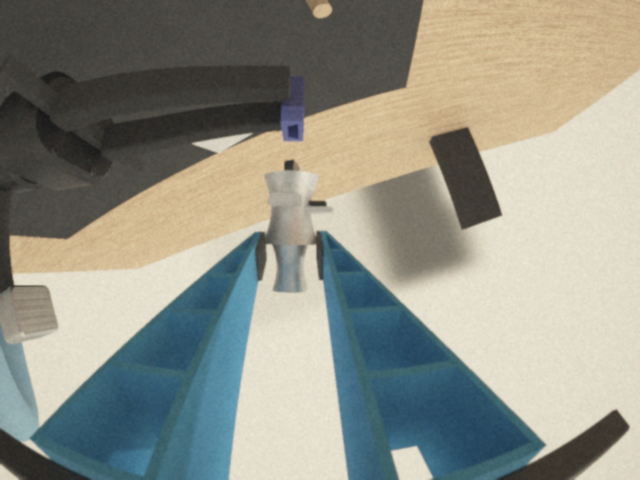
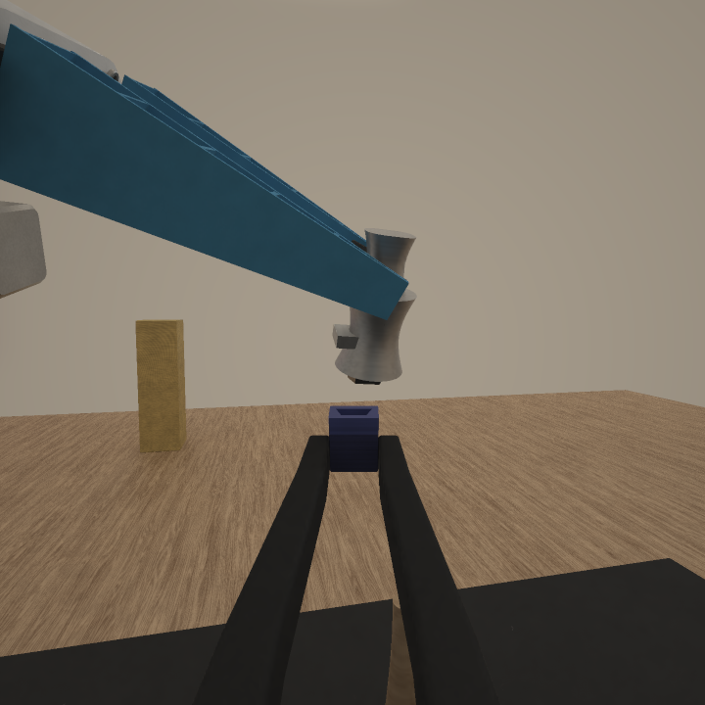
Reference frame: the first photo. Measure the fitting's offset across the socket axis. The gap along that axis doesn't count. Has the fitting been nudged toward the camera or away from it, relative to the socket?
Away from it
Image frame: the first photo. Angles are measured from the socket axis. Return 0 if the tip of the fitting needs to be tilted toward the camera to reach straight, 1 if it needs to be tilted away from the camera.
1
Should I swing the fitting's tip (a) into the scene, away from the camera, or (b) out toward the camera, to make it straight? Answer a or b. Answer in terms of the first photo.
a
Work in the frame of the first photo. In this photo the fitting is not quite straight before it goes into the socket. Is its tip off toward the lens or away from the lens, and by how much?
Toward the lens, 8°
